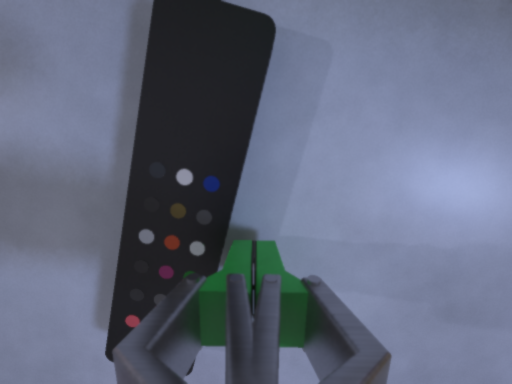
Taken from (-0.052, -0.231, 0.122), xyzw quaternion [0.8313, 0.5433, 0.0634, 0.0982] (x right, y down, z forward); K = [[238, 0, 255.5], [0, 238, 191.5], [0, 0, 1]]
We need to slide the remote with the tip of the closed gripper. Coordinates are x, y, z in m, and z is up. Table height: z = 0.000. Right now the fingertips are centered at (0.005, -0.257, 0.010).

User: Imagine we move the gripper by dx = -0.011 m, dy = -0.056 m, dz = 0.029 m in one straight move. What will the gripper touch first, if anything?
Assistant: The remote

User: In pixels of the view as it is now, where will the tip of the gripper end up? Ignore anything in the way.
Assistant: (117, 324)

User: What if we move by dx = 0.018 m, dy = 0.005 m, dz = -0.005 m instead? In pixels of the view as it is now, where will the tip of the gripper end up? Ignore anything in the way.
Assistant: (275, 280)

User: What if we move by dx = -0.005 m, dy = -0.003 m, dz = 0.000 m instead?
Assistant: (244, 254)
